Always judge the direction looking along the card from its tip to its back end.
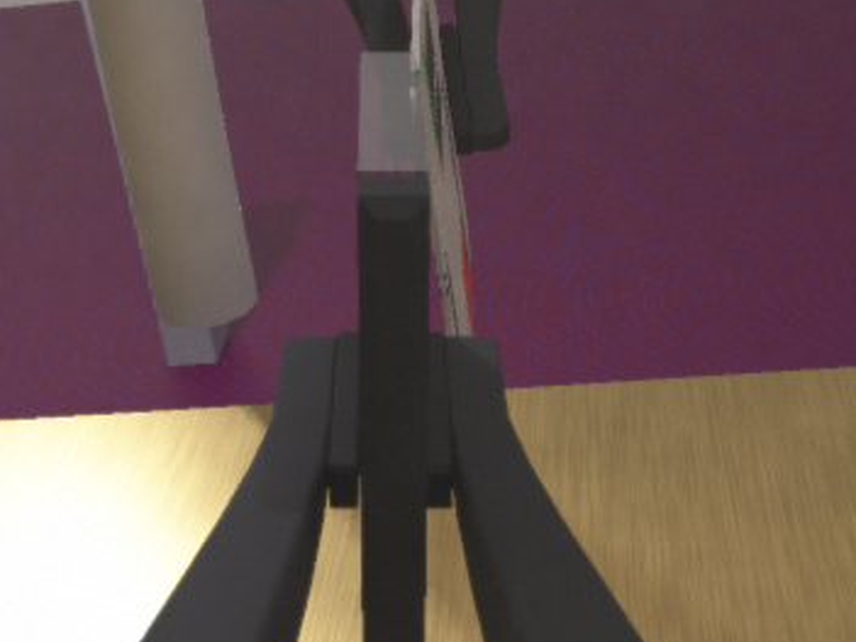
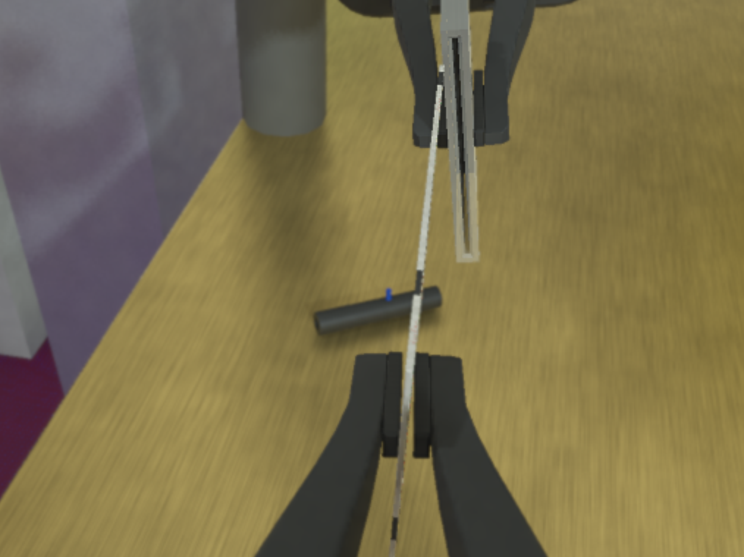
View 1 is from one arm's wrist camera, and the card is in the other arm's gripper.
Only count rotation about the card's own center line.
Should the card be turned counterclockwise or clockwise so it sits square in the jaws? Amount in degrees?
clockwise, 3°
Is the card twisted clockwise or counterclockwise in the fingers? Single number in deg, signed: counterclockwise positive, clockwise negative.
3
